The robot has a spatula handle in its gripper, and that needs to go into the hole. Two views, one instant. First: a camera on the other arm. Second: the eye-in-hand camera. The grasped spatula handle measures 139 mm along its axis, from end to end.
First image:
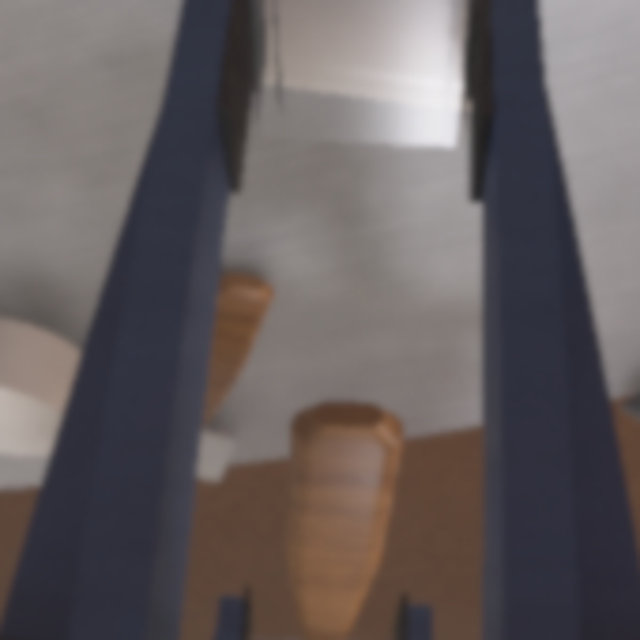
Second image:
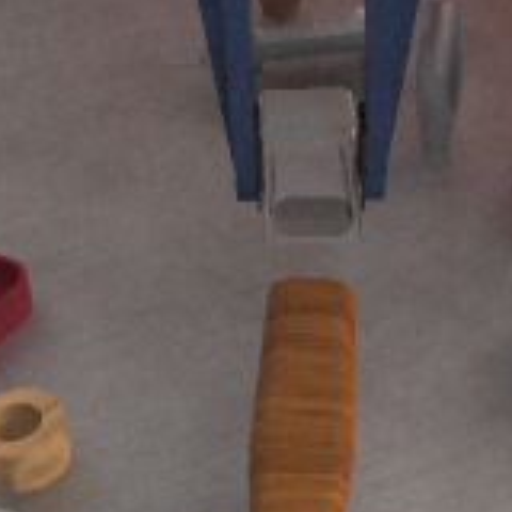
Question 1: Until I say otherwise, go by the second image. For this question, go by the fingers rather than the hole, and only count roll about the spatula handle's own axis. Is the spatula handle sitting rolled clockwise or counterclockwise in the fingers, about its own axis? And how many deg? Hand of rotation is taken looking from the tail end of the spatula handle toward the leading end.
0°
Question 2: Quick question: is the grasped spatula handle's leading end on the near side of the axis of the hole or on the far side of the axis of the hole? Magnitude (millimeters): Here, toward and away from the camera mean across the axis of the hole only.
near side, 11 mm
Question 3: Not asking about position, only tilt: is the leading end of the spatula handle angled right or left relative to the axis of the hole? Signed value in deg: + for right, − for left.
3
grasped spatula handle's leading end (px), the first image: [349, 414]
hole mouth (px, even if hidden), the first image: [362, 98]
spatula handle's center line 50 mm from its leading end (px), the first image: [333, 555]
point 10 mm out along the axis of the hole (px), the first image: [361, 157]
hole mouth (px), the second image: [311, 217]
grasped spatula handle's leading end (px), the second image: [312, 286]
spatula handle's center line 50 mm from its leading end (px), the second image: [301, 453]
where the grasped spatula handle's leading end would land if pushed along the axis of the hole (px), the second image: [307, 174]
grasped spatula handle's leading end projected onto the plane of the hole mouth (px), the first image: [349, 169]
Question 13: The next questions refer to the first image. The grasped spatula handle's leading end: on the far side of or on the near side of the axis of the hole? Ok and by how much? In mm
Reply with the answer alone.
near side, 11 mm
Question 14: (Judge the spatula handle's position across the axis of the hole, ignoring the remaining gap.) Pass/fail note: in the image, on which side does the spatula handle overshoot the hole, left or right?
Left
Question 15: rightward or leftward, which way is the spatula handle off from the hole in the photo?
leftward
